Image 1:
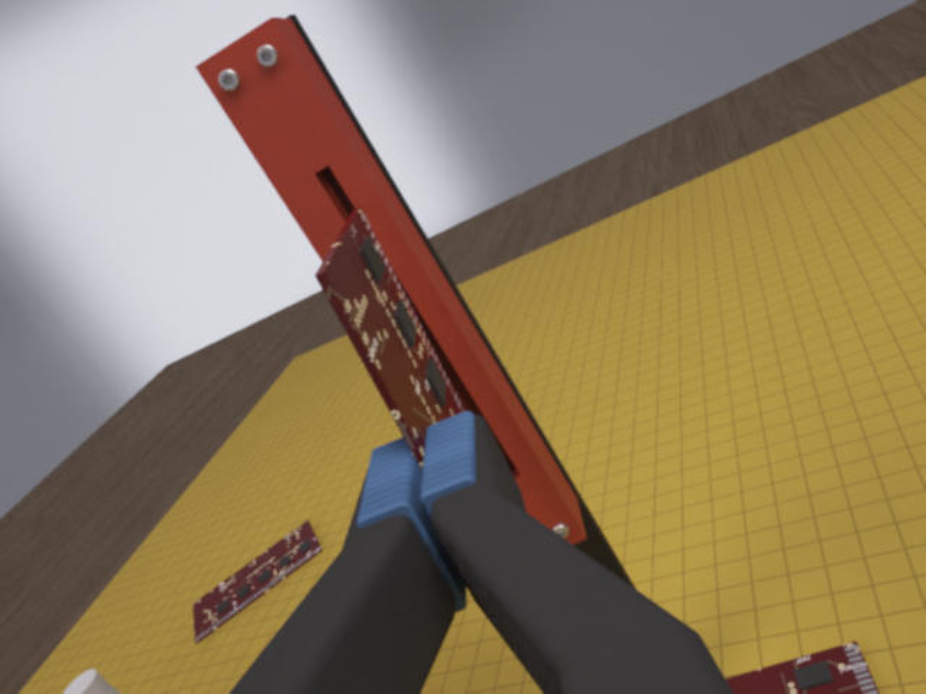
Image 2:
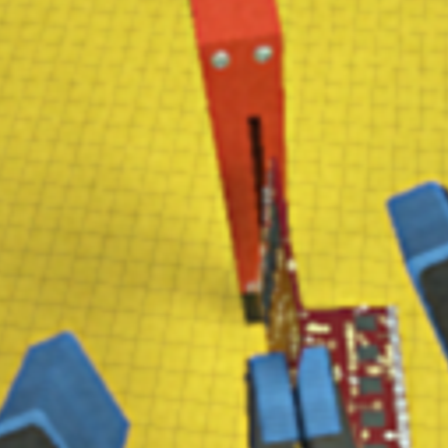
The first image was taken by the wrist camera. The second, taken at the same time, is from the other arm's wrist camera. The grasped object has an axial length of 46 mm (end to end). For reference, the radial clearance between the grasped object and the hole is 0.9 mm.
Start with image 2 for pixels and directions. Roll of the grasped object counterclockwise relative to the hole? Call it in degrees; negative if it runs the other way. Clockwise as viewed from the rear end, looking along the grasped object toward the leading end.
-5

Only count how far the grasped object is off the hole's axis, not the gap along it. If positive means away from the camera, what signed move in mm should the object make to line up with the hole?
-9 mm

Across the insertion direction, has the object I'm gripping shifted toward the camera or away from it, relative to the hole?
It has shifted away from the camera.

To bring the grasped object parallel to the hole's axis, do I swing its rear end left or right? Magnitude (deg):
0°

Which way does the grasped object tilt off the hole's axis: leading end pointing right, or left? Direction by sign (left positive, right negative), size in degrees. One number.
0
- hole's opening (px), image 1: [425, 336]
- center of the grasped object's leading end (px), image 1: [444, 377]
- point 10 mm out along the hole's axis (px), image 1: [423, 353]
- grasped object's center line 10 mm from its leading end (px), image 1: [443, 397]
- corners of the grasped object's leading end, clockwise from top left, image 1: [357, 218], [364, 215], [517, 514], [511, 517]
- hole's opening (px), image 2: [261, 199]
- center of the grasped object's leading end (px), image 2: [265, 231]
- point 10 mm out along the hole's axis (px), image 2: [266, 231]
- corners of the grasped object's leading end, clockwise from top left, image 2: [269, 160], [276, 159], [262, 285], [257, 286]
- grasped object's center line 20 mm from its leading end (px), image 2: [276, 296]
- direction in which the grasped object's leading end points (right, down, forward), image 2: [-0.15, -0.86, 0.49]
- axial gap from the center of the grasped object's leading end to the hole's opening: 6 mm
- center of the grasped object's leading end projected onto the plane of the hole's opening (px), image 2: [262, 213]
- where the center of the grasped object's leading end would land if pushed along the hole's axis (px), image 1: [444, 367]
